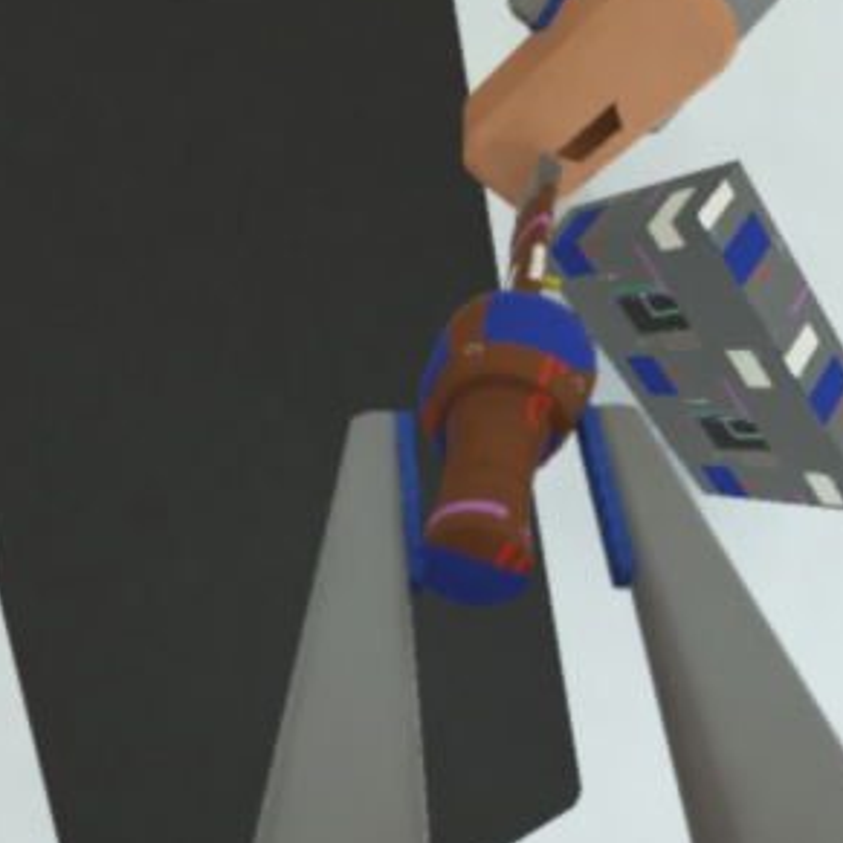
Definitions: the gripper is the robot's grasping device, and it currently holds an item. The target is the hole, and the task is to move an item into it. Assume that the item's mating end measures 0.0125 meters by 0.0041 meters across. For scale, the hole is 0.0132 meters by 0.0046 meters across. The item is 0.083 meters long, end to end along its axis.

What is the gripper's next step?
Swing the item's tail end 8 degrees to the right and 7 degrees away from the viewer, pivoting on its leading end. Roll it 26 degrees clockwise, as seen from its tail end. Shift the item 9.2 mm to the right and 5.5 mm toward the viewer. Then guide it straight in.
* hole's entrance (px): (591, 138)
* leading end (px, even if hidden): (541, 182)
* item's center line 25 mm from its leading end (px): (527, 262)
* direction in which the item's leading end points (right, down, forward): [0.25, -0.69, 0.68]
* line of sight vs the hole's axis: 32 degrees
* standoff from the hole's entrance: 1.2 mm
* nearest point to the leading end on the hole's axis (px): (592, 142)
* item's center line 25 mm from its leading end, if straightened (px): (551, 273)
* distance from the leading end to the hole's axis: 10.7 mm
